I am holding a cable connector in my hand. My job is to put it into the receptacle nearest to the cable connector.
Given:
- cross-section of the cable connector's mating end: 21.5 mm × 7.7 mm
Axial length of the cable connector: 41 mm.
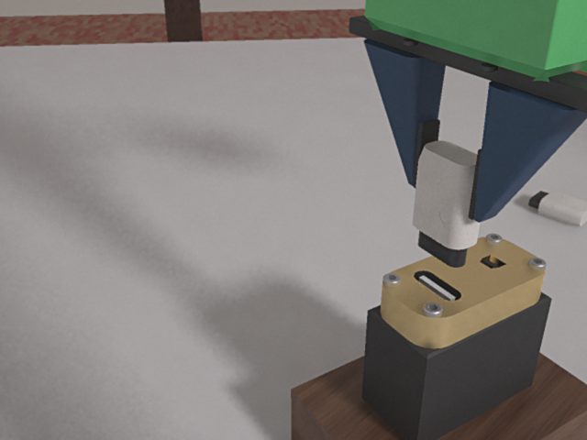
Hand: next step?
It's lined up and straight, so push it straight in.

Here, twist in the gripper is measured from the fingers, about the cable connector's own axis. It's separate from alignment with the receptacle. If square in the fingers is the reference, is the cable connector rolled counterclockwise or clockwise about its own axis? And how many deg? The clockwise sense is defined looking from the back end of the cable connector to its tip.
0°

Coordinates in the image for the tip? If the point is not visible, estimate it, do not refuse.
(441, 253)

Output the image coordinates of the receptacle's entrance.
(437, 285)

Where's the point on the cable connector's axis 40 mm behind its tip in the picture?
(453, 154)

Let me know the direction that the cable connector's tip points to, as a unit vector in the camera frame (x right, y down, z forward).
[0.00, 0.87, 0.49]

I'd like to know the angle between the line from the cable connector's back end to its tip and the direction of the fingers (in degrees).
0°

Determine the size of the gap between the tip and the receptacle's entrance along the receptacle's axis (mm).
14.2 mm

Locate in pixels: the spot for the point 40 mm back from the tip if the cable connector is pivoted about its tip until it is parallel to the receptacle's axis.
(453, 154)

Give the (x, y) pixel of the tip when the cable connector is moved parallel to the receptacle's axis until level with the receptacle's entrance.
(437, 285)

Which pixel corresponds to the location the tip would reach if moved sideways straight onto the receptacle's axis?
(441, 253)
